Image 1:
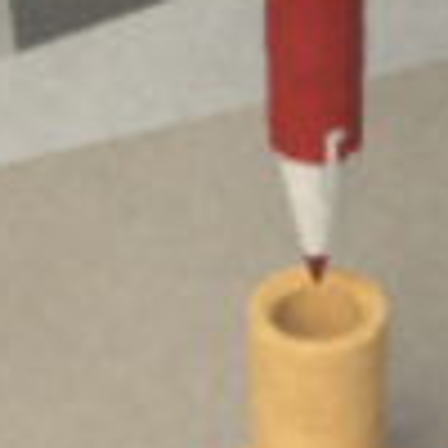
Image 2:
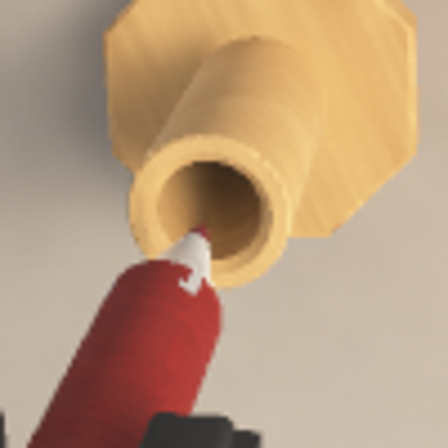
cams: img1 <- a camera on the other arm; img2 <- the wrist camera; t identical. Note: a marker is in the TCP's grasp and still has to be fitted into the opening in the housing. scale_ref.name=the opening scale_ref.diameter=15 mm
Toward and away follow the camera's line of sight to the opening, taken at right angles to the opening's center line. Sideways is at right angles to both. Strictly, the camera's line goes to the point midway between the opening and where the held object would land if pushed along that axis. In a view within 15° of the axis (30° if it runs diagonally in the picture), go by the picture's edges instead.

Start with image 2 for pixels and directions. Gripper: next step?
It's lined up and straight, so guide it straight in.
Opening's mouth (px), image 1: (317, 305)
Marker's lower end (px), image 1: (317, 281)
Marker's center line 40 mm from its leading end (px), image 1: (315, 61)
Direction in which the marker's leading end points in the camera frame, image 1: [-0.03, 0.70, 0.72]
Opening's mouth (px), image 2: (207, 215)
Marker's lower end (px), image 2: (201, 229)
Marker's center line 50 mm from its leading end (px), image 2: (122, 406)
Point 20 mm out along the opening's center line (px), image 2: (181, 273)
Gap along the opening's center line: 4.8 mm
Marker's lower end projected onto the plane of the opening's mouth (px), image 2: (207, 216)
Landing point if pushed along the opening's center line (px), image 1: (317, 305)
